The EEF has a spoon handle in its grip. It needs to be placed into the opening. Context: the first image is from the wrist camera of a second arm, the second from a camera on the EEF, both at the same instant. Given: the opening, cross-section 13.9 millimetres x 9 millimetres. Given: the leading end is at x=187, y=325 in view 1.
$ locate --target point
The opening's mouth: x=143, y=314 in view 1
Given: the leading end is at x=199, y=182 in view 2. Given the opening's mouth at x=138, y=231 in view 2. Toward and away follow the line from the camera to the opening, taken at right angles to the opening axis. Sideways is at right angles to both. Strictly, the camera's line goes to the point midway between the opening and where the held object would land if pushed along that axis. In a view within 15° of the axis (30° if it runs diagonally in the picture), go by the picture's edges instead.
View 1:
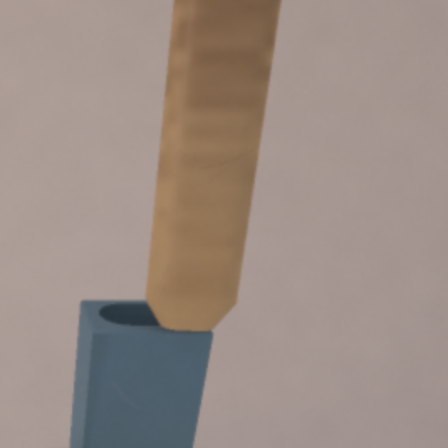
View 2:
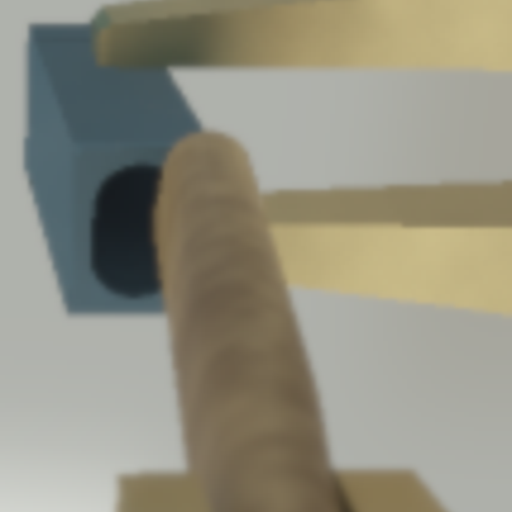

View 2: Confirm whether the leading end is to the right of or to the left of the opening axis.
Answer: right
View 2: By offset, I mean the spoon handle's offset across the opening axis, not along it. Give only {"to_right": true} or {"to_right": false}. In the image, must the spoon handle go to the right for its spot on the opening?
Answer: {"to_right": false}
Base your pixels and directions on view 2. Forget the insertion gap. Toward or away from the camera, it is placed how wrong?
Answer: Too much toward the camera
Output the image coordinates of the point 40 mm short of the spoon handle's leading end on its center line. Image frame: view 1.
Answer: x=223, y=24
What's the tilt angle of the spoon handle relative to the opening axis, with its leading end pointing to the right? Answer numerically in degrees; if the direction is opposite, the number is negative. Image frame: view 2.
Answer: 6
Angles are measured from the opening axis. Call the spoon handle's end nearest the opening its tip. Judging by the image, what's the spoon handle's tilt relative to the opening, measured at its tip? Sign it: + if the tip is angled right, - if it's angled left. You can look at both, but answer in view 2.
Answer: 6°
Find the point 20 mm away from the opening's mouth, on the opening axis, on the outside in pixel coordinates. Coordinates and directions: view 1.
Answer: x=159, y=184
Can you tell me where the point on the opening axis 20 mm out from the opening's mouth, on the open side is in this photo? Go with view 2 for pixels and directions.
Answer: x=174, y=318
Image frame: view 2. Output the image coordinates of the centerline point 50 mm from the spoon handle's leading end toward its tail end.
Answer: x=251, y=428
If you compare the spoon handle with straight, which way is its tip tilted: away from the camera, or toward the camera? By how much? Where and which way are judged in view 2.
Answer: Away from the camera, 3 degrees
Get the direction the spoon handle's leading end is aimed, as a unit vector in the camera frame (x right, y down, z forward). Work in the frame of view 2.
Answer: [0.10, -0.38, 0.92]
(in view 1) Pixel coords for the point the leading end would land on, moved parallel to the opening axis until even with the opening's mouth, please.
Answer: x=186, y=328
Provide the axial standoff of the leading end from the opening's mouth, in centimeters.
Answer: 0.04 cm
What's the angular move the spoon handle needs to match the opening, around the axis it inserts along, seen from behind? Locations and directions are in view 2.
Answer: 7 degrees counterclockwise
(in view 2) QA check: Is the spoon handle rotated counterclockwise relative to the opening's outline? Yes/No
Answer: No
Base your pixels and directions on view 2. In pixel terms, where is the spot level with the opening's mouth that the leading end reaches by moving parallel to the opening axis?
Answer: x=198, y=180
